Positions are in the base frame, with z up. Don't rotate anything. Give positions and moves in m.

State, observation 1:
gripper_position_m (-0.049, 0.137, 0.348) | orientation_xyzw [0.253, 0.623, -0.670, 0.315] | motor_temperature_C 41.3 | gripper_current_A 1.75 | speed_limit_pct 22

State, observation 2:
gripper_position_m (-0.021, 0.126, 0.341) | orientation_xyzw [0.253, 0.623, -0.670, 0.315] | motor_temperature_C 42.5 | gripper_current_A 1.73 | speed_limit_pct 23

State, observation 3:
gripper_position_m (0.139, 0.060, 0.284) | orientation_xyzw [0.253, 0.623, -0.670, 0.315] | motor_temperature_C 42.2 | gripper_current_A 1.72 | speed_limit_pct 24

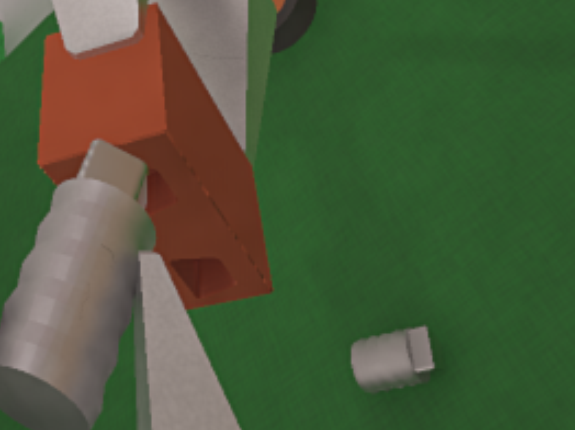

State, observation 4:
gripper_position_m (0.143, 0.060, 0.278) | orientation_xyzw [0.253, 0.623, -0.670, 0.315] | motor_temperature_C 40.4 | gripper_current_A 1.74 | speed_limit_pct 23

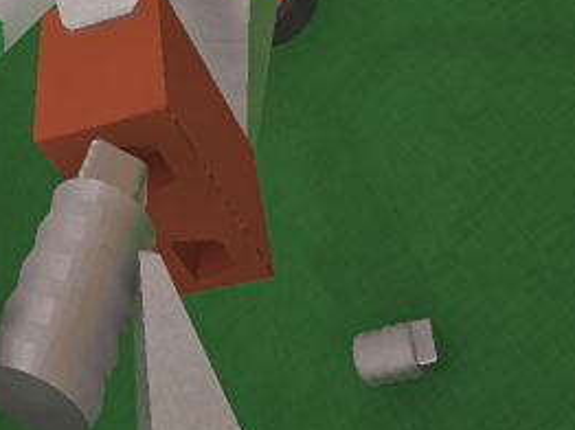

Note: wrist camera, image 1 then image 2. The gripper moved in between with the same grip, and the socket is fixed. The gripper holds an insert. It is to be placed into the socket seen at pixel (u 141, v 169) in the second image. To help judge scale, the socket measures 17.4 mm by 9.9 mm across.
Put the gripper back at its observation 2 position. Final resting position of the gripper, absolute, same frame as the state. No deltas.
(-0.021, 0.126, 0.341)
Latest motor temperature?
40.4 C
